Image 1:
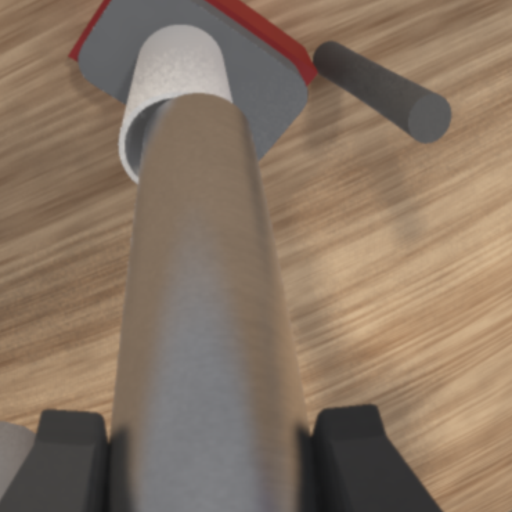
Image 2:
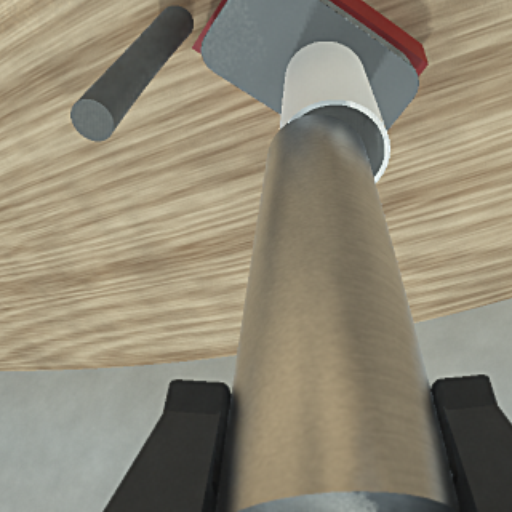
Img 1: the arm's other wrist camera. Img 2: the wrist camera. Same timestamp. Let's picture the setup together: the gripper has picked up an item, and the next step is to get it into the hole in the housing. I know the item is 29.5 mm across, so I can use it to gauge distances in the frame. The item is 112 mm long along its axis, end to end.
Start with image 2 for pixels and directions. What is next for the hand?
Tilt the item's tail end 3.2 deg away from the camera, pivoting on its tip. Shift the item 5.2 mm right and 1.9 mm toward the camera. Then push it straight in.
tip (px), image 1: (198, 142)
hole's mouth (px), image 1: (179, 148)
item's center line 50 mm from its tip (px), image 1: (203, 273)
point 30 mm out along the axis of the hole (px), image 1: (178, 210)
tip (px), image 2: (317, 161)
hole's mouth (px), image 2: (334, 152)
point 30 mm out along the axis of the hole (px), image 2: (340, 207)
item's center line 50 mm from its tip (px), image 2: (322, 259)
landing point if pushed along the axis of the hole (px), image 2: (316, 160)
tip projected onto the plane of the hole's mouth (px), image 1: (197, 140)

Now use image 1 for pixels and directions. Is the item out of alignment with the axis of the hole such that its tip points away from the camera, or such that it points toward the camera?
toward

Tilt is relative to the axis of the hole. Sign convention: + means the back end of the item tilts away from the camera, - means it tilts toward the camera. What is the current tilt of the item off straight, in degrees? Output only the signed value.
+3.2
